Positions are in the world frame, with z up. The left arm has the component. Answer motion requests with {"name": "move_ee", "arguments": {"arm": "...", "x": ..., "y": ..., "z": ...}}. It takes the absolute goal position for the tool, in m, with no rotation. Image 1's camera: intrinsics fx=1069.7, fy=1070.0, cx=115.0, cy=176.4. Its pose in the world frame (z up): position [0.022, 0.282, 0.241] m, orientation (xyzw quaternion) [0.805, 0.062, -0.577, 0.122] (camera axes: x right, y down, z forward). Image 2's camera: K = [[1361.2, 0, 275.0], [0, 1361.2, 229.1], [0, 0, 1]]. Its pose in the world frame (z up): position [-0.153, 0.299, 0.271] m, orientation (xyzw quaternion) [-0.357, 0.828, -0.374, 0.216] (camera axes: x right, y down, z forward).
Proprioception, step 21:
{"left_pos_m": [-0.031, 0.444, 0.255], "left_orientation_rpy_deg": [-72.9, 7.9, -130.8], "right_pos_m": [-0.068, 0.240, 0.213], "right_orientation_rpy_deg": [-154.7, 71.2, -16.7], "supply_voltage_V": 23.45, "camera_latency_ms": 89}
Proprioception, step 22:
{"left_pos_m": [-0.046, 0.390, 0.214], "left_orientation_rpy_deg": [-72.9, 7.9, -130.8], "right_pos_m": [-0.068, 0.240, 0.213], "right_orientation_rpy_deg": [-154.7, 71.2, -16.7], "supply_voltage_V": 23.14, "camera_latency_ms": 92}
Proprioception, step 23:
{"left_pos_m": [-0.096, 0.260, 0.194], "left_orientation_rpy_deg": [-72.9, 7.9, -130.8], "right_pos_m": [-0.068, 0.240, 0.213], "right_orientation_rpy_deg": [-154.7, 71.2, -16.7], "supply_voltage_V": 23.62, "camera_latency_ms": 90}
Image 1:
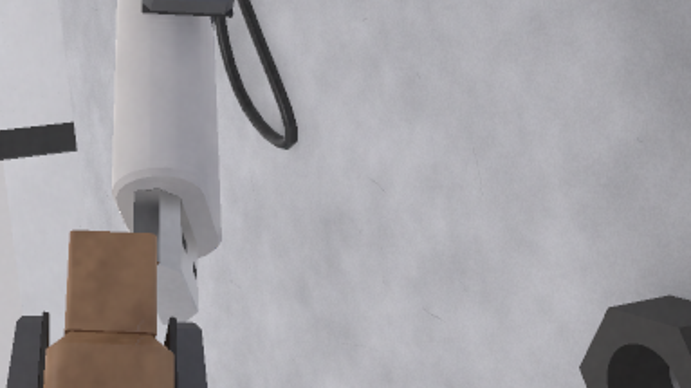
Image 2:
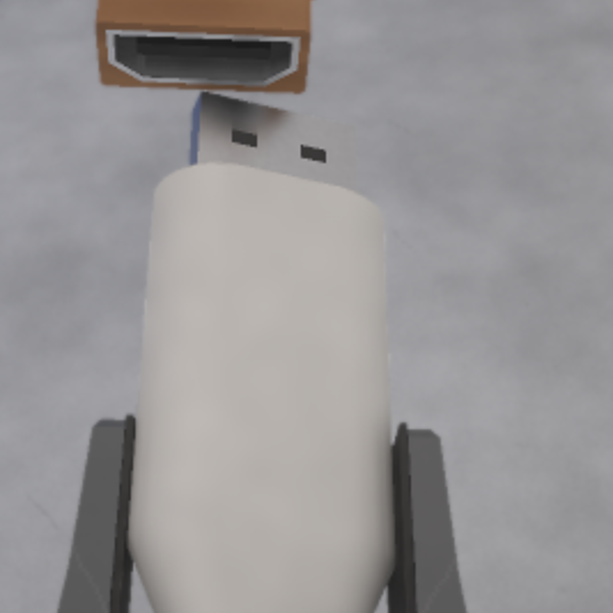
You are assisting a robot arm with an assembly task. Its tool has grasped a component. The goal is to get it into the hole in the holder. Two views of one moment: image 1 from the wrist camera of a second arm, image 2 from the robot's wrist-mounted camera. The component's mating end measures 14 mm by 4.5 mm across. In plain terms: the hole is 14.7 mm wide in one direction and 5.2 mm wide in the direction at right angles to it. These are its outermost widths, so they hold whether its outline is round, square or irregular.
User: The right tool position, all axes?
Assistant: [-0.068, 0.240, 0.213]
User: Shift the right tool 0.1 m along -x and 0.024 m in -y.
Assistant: {"name": "move_ee", "arguments": {"arm": "right", "x": -0.168, "y": 0.216, "z": 0.213}}
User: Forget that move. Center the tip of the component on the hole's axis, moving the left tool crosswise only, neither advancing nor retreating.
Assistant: {"name": "move_ee", "arguments": {"arm": "left", "x": -0.094, "y": 0.265, "z": 0.201}}
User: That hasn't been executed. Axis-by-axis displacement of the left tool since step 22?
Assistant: [-0.050, -0.130, -0.020]
